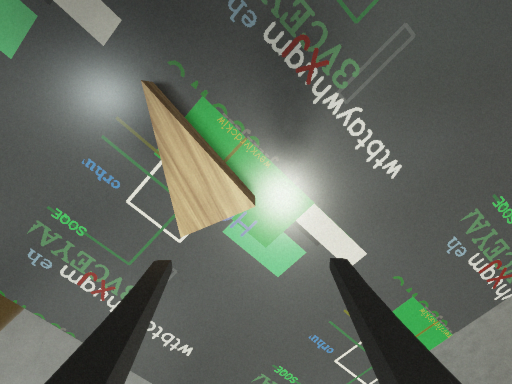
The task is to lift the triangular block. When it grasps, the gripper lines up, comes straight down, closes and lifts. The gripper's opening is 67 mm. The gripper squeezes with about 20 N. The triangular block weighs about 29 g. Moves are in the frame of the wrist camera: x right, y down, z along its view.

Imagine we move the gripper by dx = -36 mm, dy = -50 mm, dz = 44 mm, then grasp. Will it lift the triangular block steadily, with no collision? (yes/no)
no
